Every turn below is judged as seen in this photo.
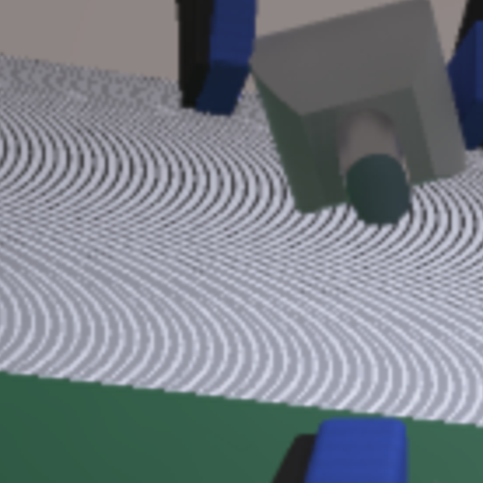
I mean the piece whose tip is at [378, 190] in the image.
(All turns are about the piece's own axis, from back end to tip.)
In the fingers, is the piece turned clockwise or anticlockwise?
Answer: Anticlockwise

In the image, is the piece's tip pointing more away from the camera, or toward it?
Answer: Toward
